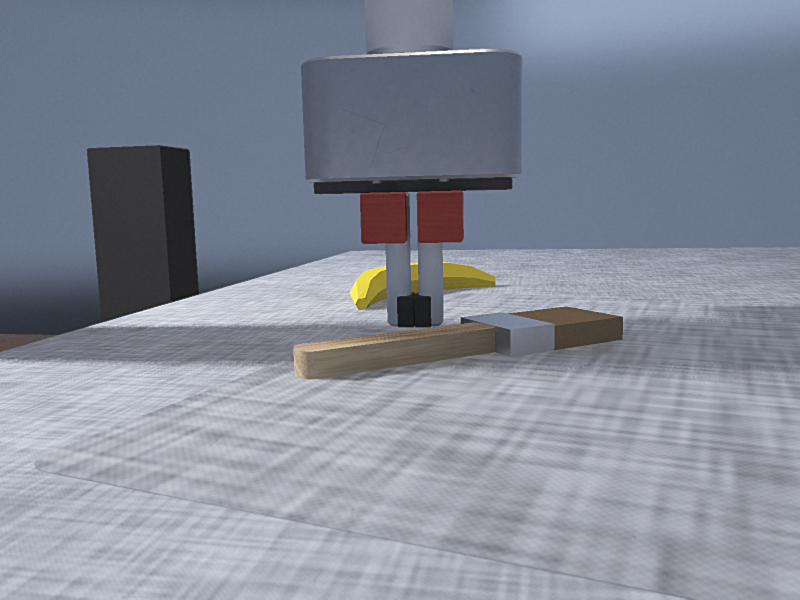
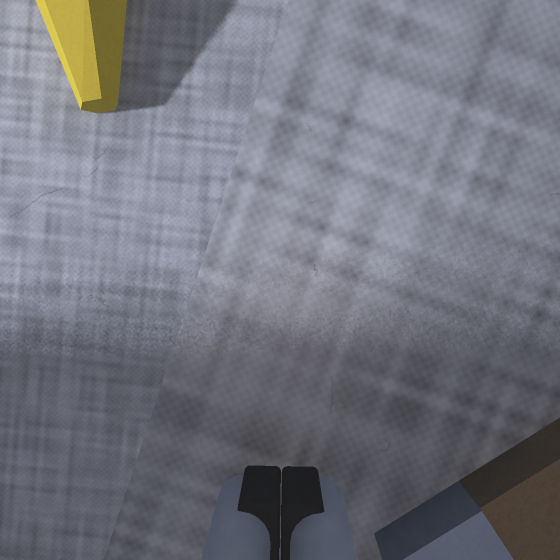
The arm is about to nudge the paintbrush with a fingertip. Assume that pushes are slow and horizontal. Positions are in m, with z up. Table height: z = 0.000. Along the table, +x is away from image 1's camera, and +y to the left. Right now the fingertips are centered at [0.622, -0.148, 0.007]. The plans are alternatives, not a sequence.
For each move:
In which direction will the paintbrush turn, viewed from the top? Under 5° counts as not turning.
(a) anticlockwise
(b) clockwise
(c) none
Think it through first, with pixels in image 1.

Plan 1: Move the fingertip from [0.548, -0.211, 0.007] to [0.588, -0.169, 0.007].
Center of mass: [487, 336]
Path: [565, 350] to [458, 334]
Looking along the push, its line passes 0.010 m left of the center of mass.
Pushing on the left turns it clockwise.
Answer: b

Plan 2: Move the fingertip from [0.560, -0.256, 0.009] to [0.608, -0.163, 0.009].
Center of mass: [487, 336]
Path: [657, 338] to [445, 324]
Looking along the push, its line passes 0.009 m right of the center of mass.
Pushing on the right turns it counterclockwise.
Answer: a

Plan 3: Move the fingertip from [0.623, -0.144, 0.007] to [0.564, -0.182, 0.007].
Center of mass: [487, 336]
Path: [407, 323] to [492, 344]
Looking along the push, its line passes 0.014 m right of the center of mass.
Pushing on the right turns it counterclockwise.
Answer: a

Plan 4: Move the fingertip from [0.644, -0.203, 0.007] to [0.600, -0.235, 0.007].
Center of mass: [487, 336]
Path: [511, 314] to [587, 327]
Looking along the push, its line passes 0.049 m left of the center of mass.
Pushing on the left turns it clockwise.
Answer: b

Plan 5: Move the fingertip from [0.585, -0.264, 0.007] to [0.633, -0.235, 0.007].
Center of mass: [487, 336]
Path: [655, 333] to [572, 317]
Looking along the push, its line passes 0.068 m right of the center of mass.
Pushing on the right turns it counterclockwise.
Answer: a
